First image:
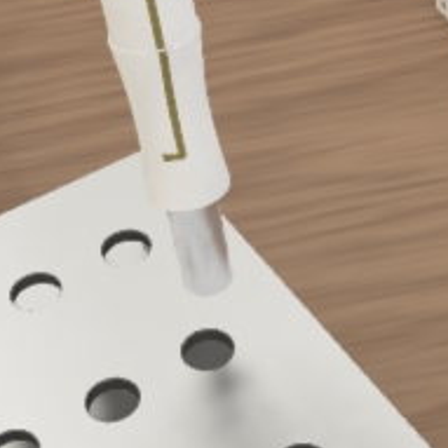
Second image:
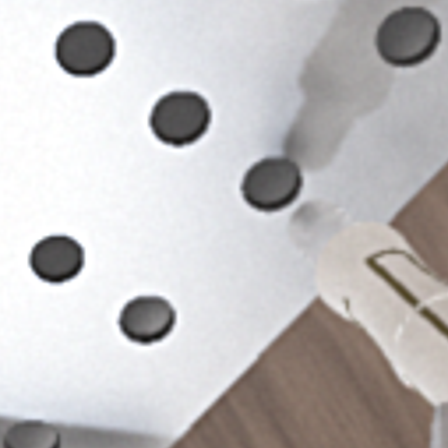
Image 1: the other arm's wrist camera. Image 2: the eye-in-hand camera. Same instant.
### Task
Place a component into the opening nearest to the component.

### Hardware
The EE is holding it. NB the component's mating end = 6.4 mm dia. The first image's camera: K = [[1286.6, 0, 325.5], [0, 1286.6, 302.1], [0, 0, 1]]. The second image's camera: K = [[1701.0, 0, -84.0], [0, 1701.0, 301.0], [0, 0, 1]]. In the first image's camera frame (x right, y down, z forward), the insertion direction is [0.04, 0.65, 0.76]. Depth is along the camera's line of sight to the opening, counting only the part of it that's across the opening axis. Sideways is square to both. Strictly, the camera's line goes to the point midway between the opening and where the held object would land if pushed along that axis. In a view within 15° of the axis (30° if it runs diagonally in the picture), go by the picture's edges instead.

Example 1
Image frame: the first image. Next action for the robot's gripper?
Tilt the component's tail end 3° to the right and 11° toward the viewer, pivoting on its leading end. Shift the component 2 mm to the left and 3 mm toward the viewer. Then slide it straight in.
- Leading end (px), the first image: (208, 281)
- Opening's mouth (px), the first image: (207, 349)
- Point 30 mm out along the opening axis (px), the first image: (179, 181)
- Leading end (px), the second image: (314, 224)
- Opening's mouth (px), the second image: (271, 184)
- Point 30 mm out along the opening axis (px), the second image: (324, 312)
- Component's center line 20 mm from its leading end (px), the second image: (384, 288)
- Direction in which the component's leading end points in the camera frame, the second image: [-0.13, -0.36, 0.92]
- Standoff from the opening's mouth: 10 mm
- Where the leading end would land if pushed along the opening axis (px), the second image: (297, 185)
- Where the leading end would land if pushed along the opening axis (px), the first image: (216, 332)

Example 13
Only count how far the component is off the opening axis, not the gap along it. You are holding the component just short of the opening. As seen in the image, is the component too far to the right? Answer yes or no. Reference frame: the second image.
Yes
